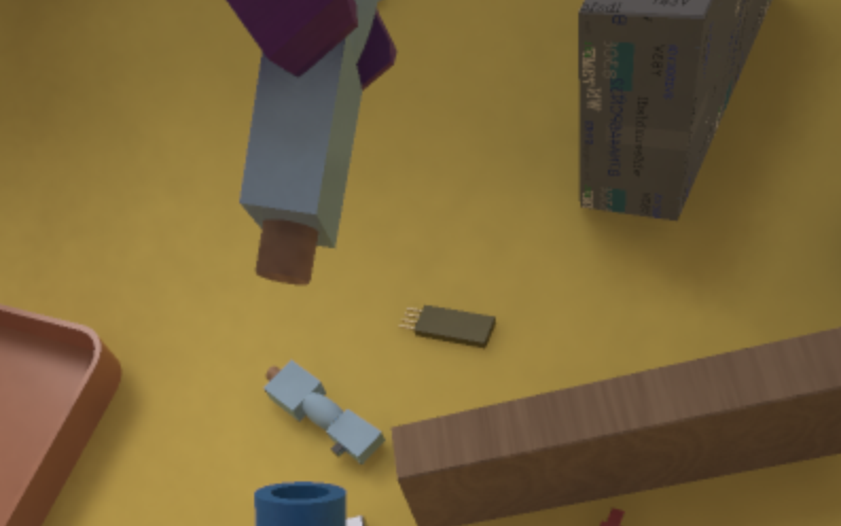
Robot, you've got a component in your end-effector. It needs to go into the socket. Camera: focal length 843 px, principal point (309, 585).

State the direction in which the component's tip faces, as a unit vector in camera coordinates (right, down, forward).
[-0.17, 0.97, 0.19]
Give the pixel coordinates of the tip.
(282, 278)
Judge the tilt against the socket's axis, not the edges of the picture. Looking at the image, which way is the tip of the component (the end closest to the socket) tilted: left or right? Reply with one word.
left
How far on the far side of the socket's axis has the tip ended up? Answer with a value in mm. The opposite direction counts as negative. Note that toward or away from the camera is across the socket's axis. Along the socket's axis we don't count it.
1.0
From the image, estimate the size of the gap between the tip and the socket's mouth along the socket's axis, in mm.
23.1 mm
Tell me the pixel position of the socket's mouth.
(300, 492)
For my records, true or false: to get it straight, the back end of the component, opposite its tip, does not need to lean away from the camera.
True
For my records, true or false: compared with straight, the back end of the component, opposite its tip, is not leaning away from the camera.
False
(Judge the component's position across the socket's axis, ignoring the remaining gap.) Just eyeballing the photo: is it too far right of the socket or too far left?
It's too far left.
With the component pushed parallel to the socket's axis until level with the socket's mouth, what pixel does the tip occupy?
(287, 490)
